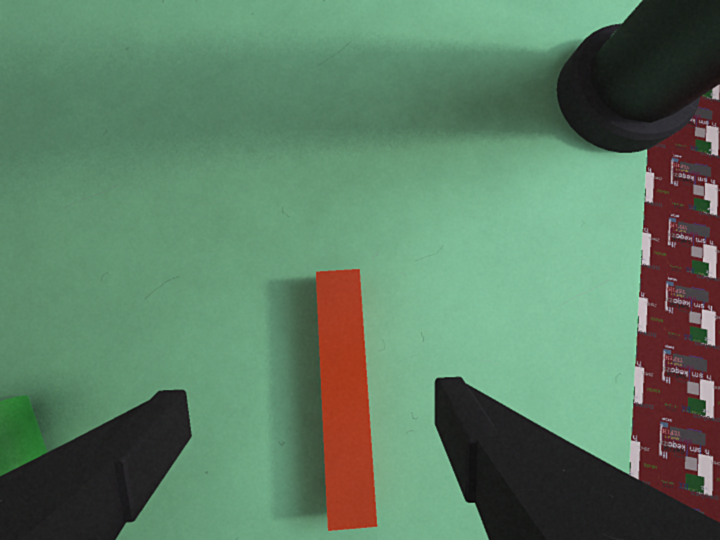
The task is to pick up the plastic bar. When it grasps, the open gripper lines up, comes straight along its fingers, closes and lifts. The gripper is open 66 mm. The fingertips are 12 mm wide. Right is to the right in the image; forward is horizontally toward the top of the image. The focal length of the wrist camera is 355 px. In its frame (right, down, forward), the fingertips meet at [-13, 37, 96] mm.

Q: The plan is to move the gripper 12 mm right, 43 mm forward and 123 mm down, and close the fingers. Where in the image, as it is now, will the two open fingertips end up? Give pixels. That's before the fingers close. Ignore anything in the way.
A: [302, 297] and [406, 293]

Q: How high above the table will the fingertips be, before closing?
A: 6 mm

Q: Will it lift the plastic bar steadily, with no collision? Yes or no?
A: Yes
